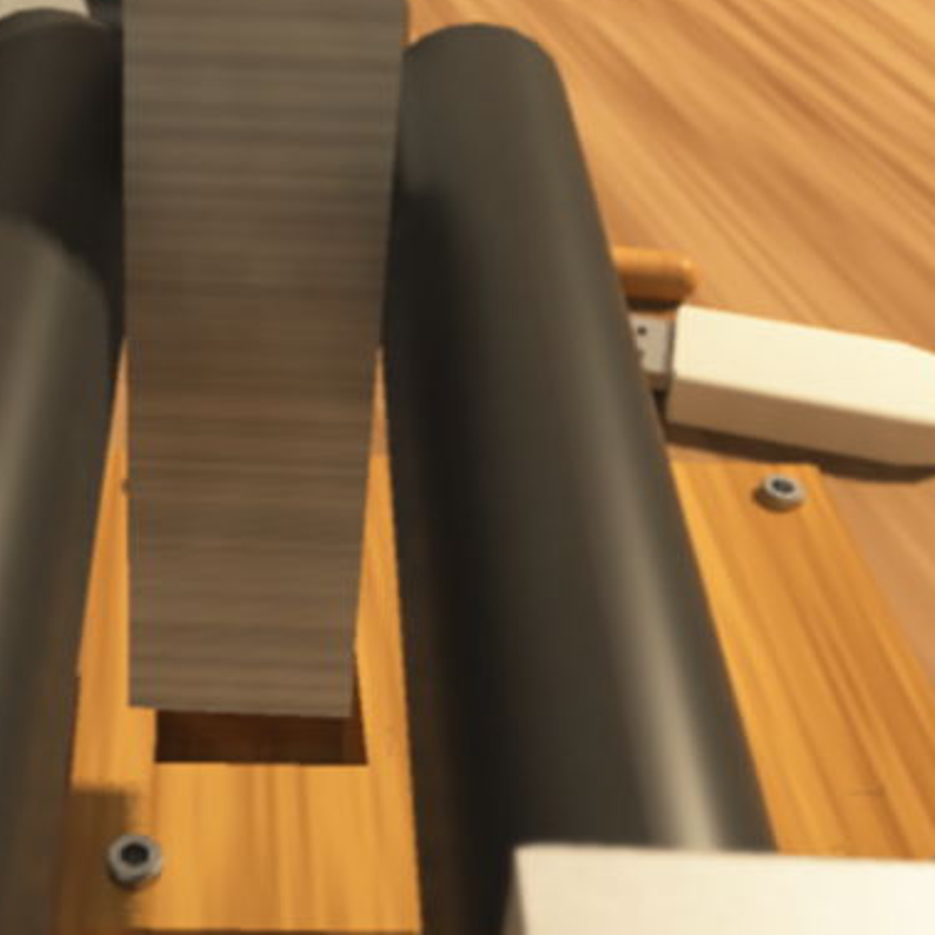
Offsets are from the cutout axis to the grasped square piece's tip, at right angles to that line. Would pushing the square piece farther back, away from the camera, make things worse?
No

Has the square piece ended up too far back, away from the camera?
No

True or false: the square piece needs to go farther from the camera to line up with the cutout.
True

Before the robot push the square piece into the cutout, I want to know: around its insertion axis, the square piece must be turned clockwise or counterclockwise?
Counterclockwise

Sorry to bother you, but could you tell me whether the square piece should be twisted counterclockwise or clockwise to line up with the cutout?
Counterclockwise

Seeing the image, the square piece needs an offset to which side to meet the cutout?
The right

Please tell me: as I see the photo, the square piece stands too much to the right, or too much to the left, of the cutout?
Too much to the left

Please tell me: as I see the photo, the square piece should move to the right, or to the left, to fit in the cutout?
To the right

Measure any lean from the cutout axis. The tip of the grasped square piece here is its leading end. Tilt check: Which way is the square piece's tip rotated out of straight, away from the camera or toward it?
The tip is rotated 5° away from the camera.

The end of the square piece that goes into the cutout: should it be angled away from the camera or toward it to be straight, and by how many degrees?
Toward the camera, 5°

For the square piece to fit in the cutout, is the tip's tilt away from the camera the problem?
Yes
